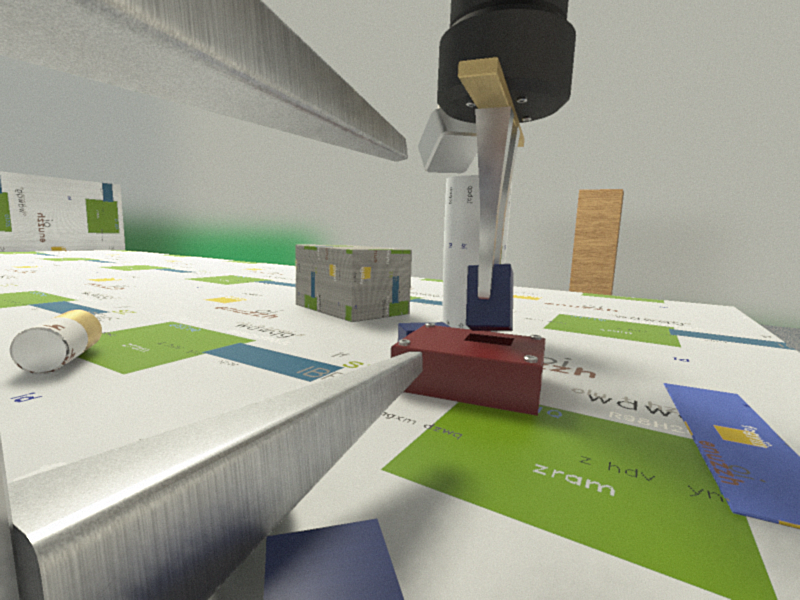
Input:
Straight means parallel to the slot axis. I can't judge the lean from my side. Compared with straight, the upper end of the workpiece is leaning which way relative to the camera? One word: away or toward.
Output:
away
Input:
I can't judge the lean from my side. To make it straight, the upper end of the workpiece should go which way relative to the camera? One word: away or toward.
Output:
toward
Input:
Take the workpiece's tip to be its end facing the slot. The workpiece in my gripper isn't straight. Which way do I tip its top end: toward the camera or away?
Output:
Toward the camera.
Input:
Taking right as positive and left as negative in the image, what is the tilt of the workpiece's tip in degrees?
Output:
3°
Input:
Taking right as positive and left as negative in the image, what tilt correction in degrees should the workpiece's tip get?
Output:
-3°
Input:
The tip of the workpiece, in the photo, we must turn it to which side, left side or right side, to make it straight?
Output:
left
